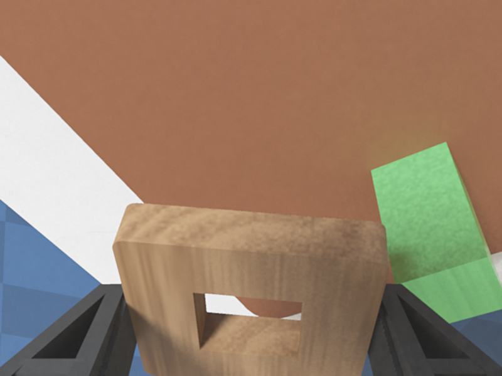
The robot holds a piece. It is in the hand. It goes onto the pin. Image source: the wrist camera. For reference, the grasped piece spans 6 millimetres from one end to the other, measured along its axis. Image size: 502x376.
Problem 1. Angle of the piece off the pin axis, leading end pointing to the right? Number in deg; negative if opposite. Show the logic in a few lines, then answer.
Leading end at (253, 288)
10 mm back along its center line: (245, 351)
If it were straight, that would be at (253, 351)
The difference has a component of 7.6 px to the left
At about 7.61 px/mm, that's 7.6 / 7.61 = 1.0 mm
Its tail end leans asin(1.0 / 10) = 6° that way, so its leading end points to the right
Answer: 6

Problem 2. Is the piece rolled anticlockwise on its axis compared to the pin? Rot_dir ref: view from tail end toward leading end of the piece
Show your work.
Across its leading end, its midline runs from (141, 278) to (369, 298)
Matched to the pin, that would run from (161, 310) to (361, 261)
So it's rolled about 29° clockwise
Answer: No

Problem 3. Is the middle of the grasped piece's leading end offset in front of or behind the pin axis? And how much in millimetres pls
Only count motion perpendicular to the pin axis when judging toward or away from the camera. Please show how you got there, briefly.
Leading end at (253, 288), pin at (453, 296)
Gap along the axis ≈ 2.0 mm
Pushed straight on, it lands at (253, 277)
Its miss has a component of 42.3 px toward the viewer
Scale that way ≈ 4.11 px/mm
Offset = 42.3 / 4.11 = 10.3 mm
Answer: 10.3 mm in front
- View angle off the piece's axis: 55°
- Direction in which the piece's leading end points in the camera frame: [0.11, -0.70, 0.71]
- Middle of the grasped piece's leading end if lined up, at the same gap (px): (456, 307)
